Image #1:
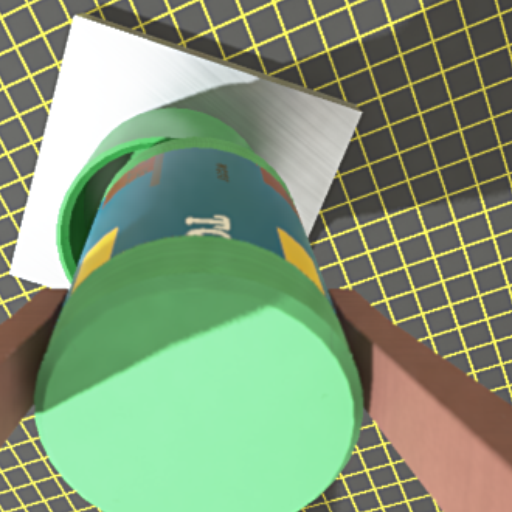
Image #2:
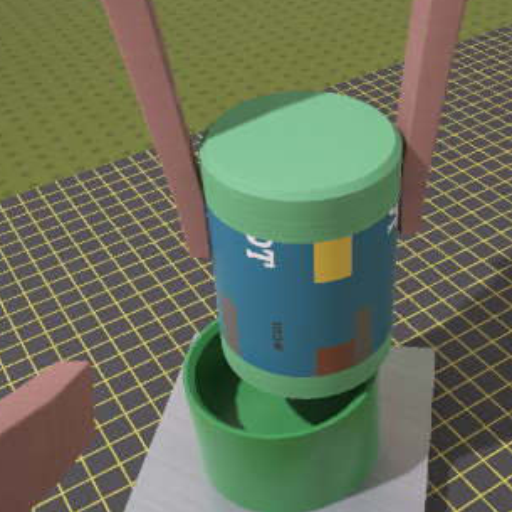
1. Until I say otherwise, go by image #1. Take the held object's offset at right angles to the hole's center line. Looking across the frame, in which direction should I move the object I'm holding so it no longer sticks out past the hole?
To the left.

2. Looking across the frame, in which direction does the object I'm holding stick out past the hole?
To the right.

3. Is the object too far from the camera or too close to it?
Too close to the camera, by 7.0 mm.

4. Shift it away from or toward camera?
Away

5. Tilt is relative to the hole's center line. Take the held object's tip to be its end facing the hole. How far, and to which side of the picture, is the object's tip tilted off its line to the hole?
3° to the left
